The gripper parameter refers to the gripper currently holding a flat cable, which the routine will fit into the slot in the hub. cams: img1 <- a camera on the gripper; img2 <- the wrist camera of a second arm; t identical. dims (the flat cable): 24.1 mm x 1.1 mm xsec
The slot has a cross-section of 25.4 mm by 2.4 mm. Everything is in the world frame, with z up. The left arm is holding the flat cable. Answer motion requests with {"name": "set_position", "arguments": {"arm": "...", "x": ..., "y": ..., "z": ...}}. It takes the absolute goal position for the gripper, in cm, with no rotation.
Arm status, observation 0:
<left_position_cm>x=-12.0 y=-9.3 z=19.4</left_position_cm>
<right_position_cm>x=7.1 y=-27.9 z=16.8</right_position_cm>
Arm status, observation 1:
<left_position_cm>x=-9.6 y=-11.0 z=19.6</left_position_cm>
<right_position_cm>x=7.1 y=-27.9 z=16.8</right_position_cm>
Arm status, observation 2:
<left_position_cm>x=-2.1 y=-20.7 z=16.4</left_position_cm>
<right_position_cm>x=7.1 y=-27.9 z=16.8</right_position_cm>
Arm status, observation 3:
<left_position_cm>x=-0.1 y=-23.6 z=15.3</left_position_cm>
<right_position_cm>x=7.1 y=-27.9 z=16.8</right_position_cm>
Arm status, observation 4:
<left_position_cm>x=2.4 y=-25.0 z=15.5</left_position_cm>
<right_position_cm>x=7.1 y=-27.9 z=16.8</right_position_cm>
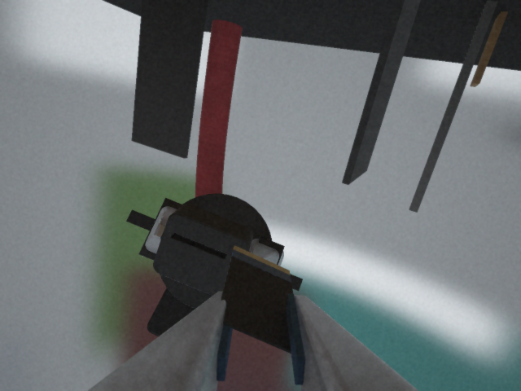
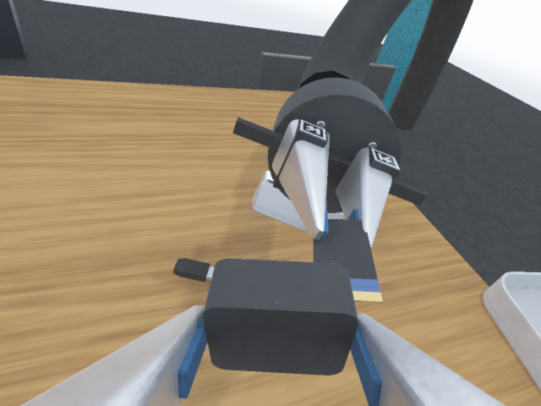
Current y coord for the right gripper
-27.9
